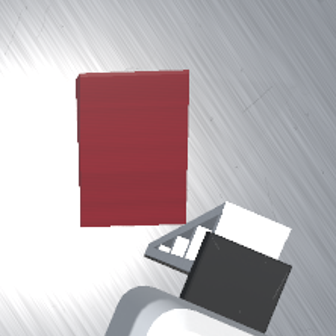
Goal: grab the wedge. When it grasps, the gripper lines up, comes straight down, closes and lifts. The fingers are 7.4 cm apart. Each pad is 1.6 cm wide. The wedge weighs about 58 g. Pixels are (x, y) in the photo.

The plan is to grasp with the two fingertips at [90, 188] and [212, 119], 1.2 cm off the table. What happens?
It slips out of the fingers as they lift.
